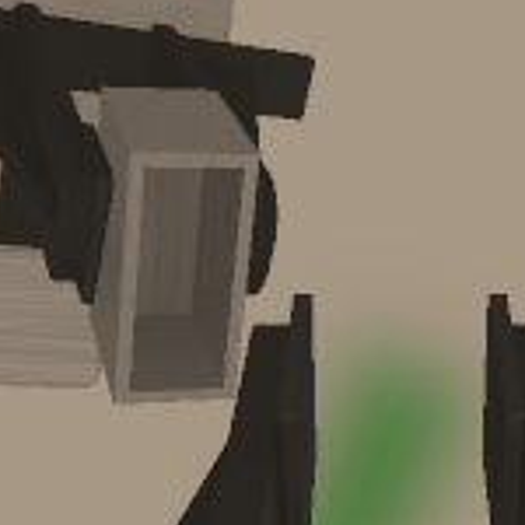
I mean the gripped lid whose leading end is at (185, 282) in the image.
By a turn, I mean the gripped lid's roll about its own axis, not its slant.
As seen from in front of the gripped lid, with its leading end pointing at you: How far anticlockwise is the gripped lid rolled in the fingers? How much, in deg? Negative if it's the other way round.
6
